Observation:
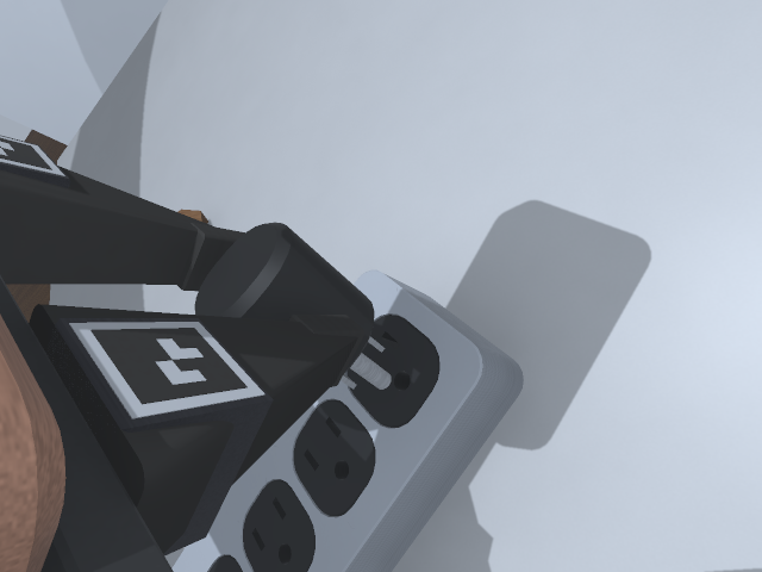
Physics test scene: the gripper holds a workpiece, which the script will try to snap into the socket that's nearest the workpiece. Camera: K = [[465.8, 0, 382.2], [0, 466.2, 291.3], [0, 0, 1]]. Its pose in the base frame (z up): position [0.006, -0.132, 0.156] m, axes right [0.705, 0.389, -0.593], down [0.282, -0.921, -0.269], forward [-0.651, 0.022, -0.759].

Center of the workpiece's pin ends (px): (373, 372)
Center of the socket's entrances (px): (389, 368)
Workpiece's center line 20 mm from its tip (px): (325, 336)
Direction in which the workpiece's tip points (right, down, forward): [0.59, 0.55, 0.59]
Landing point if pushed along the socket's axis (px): (389, 376)

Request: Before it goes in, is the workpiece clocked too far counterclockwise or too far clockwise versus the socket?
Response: counterclockwise

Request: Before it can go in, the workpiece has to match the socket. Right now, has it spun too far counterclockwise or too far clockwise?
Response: counterclockwise

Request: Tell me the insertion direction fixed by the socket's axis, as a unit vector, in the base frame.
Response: [0.00, 0.00, -1.00]

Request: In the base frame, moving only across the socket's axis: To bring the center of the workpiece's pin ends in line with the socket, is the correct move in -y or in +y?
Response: +y

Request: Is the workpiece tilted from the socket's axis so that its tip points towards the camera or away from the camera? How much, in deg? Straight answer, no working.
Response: 7° towards

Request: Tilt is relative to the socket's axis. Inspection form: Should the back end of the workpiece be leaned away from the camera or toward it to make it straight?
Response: The back end should be leaned 7° toward the camera.

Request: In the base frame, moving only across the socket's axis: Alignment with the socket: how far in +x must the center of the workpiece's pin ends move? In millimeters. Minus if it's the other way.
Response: -1.1

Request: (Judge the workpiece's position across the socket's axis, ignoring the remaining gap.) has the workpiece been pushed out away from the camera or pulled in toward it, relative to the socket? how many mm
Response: pulled in toward the camera, 0.7 mm

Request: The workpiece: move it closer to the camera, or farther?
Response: Farther

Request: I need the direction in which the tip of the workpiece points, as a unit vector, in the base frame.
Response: [0.18, -0.26, -0.95]

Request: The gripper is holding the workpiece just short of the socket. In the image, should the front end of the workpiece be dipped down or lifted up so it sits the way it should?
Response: up

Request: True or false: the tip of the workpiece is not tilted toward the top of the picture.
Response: True
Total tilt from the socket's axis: 19°
